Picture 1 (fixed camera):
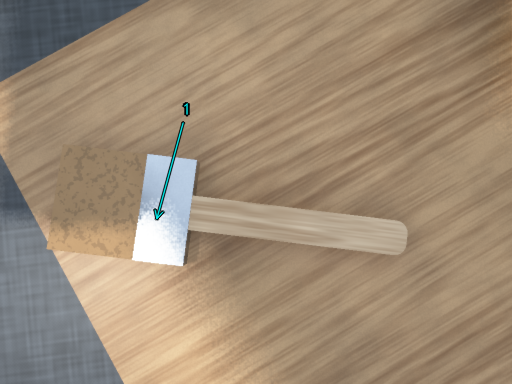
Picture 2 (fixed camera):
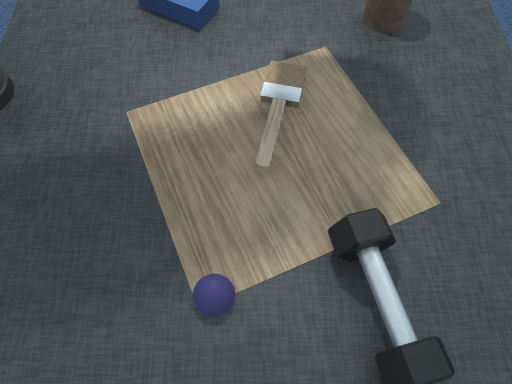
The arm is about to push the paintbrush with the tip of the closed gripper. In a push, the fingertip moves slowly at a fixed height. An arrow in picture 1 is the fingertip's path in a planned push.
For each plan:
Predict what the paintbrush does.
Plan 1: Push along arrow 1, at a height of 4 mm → It slides, and turns counterclockwise by about 20° (seen from above).
